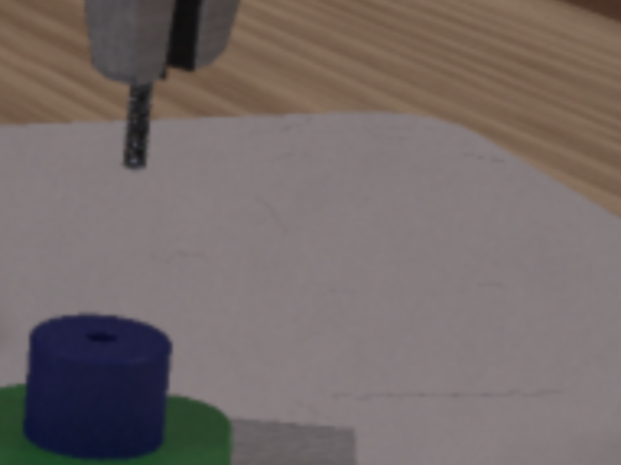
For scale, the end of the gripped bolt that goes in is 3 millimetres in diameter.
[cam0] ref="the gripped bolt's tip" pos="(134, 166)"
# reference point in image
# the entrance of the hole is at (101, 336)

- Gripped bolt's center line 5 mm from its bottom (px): (137, 126)
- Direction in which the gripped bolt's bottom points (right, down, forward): [-0.04, 0.92, 0.40]
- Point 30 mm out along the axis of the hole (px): (120, 90)
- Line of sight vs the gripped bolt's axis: 74.1°
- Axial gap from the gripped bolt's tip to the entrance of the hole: 18.7 mm
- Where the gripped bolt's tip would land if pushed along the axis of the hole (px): (122, 316)
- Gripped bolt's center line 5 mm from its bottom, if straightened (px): (137, 126)

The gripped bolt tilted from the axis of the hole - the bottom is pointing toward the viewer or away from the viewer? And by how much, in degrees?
Can't tell exactly from this view: somewhere between 8.0° toward and 21.0° away. I'd look again from closer, or from another side.

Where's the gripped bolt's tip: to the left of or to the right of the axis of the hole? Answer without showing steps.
Right

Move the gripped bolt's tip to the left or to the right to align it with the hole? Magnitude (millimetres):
Left, 2.3 mm

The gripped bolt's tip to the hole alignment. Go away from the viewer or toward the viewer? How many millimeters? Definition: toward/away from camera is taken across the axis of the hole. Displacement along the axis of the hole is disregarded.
Toward, 8.2 mm
